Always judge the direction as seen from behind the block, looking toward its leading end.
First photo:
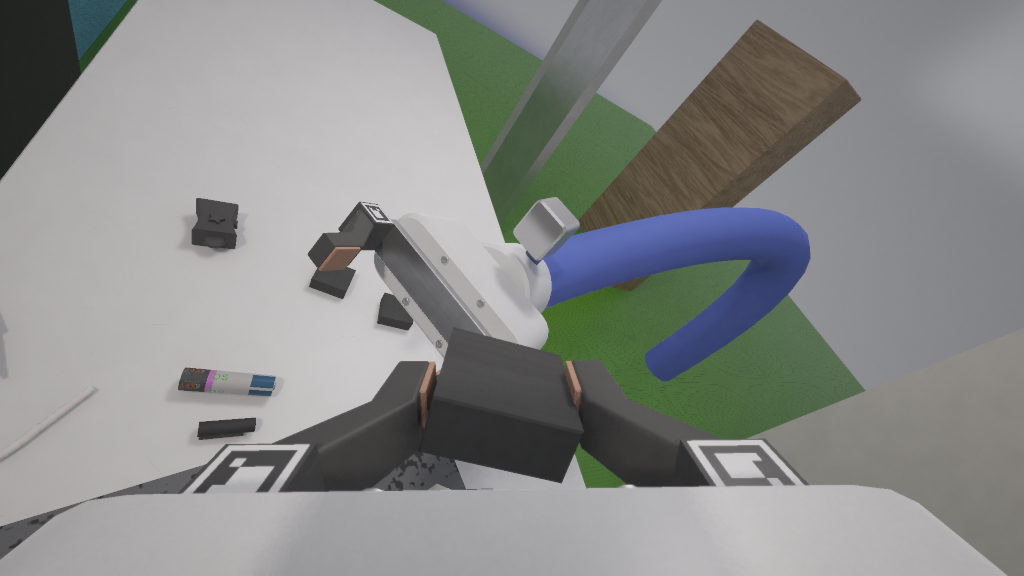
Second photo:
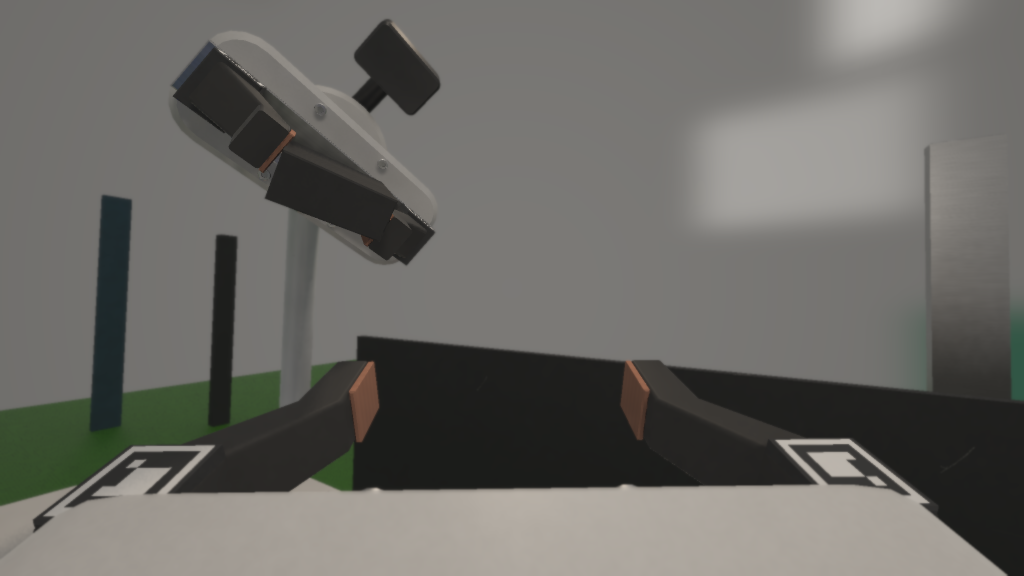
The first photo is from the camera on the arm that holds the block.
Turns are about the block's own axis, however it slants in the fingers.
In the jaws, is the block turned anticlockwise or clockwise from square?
clockwise
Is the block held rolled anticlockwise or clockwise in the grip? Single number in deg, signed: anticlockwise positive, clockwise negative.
-16
